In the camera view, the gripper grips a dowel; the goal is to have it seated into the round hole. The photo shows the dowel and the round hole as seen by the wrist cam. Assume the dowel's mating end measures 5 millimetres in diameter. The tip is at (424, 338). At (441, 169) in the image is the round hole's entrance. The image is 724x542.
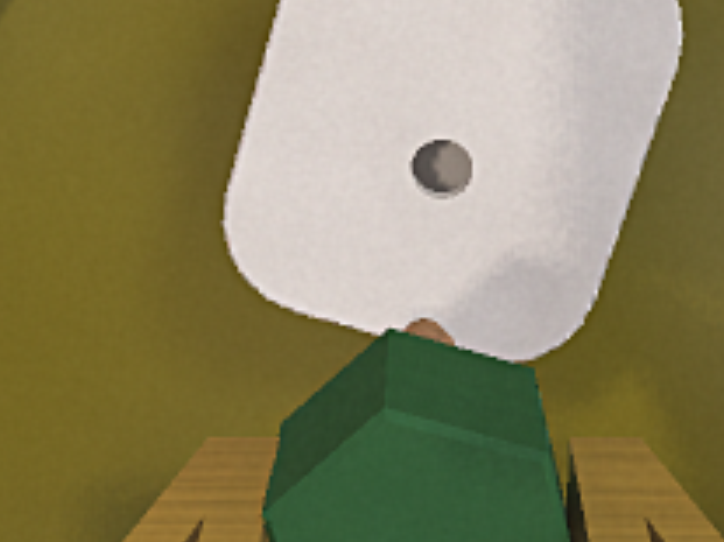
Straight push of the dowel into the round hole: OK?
Not yet. Shift the dowel 1.9 mm to the right and 1.9 mm toward the viewer. Then slide it straight in.
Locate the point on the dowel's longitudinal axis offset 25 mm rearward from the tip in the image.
(424, 502)
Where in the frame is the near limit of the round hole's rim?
(441, 139)
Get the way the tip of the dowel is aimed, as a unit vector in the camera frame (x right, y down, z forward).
[0.00, -0.24, 0.97]
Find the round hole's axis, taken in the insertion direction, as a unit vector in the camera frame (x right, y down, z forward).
[0.00, -0.24, 0.97]
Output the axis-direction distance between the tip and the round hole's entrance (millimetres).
40.3 mm
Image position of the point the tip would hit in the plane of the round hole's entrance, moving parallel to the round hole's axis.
(424, 187)
